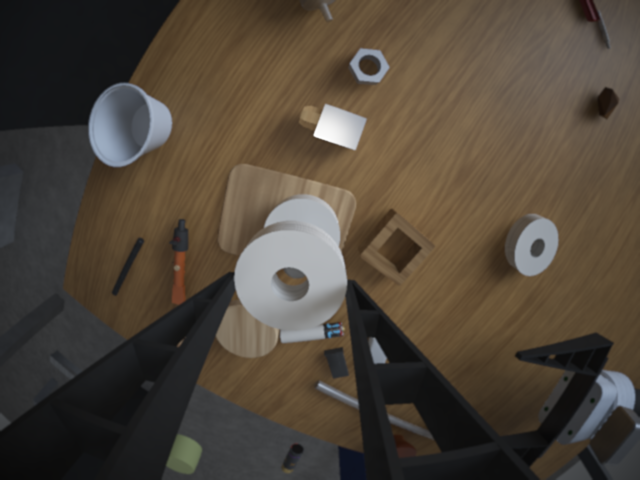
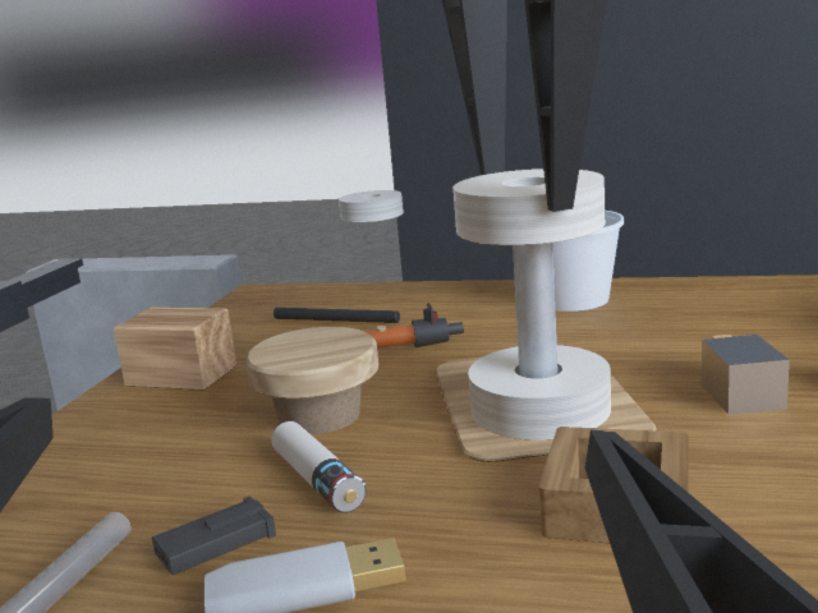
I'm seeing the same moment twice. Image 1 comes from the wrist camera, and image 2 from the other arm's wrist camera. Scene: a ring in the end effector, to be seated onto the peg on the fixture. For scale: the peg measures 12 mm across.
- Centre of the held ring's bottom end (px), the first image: (292, 270)
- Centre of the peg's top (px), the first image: (296, 267)
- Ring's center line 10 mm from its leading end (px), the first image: (290, 280)
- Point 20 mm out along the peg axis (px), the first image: (292, 289)
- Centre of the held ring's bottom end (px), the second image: (529, 227)
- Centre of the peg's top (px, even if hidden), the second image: (532, 235)
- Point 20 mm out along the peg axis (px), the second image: (529, 169)
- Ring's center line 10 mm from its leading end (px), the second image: (528, 194)
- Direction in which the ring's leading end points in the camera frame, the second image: [0.09, 0.95, 0.30]
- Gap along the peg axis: 2 mm
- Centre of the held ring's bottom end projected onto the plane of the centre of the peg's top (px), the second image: (530, 235)
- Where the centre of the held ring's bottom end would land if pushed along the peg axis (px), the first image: (293, 267)
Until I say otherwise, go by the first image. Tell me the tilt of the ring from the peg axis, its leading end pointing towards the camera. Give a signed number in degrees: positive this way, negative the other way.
0
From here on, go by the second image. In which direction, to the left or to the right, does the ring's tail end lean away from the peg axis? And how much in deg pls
0°
